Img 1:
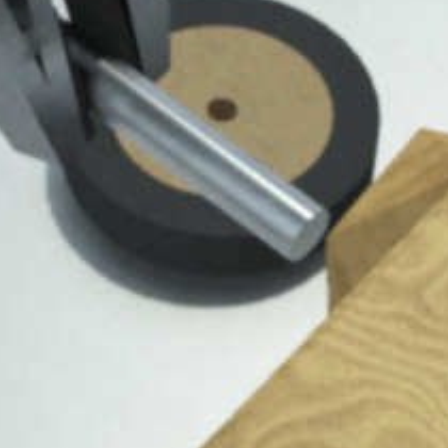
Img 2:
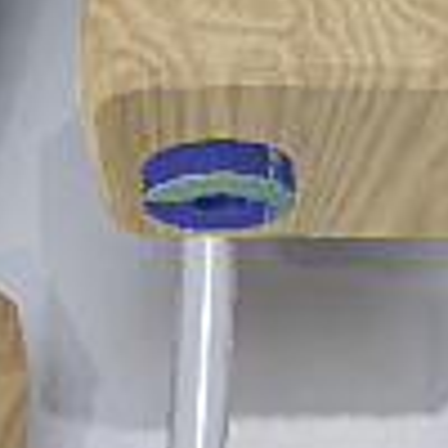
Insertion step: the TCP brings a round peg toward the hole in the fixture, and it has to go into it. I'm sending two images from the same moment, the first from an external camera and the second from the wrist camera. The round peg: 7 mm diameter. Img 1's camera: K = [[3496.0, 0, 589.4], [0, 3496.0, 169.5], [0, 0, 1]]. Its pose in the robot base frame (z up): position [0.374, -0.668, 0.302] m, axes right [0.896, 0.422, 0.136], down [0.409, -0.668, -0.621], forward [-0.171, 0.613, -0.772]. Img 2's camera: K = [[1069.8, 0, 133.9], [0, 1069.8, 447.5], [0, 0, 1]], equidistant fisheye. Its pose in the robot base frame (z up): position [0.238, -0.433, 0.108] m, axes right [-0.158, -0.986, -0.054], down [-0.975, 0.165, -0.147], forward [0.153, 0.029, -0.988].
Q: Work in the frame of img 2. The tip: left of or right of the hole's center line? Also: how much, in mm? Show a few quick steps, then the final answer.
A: Tip at [207, 246], hole at [219, 205]
Gap along the axis ≈ 9.1 mm
Pushed straight in, it lands at [205, 178]
Its miss has a component of 12.6 px left
Scale that way ≈ 7.75 px/mm
Offset = 12.6 / 7.75 = 1.6 mm
So: Left, 1.6 mm
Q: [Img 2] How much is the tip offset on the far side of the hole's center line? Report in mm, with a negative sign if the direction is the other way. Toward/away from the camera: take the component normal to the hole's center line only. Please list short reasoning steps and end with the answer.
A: Img 2: tip at [207, 246], hole at [219, 205]
Img 1: tip at [309, 235], hole at [355, 336]
Let g be the gap along the axis, d the offset away from img 2's camera, and s the offset to the right in img 2
s ≈ -1.6 mm
In img 2 it looks 4.9 mm out along the axis: 0.93 g + 0.36 d = 4.9
In img 1 it looks 10.8 mm out along the axis: 0.96 g - 0.25 d + 0.16 s = 10.8
Solving: g = 9.0 mm, d = -9.6 mm
So: -9.6
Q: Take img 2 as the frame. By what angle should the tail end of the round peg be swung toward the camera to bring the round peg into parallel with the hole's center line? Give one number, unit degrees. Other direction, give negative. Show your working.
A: If it were straight, the round peg would be seen about 71° from end-on
It's seen about 70° from end-on
Its tail end leans 71 - 70 = 1° toward the camera, so its tip points away from the camera
So: -1
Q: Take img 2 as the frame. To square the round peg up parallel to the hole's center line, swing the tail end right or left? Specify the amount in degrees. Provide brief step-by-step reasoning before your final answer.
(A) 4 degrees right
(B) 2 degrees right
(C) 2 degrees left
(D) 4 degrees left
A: Tip at [207, 246]
20 mm back along its center line: [199, 406]
If it were straight, that would be at [210, 406]
The difference has a component of 10.8 px left
At about 8.47 px/mm, that's 10.8 / 8.47 = 1.3 mm
Its tail end leans asin(1.3 / 20) = 4° that way, so its tip points right
So: A
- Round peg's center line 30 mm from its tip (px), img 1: [115, 92]
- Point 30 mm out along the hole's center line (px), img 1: [151, 203]
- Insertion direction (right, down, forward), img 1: [0.82, 0.51, -0.27]
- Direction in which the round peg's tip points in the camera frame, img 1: [0.78, 0.55, -0.29]
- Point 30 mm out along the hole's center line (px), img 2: [223, 427]
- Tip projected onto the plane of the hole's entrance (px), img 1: [372, 277]
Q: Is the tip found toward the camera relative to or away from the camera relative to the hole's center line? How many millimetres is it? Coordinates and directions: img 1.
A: Toward, 7.1 mm
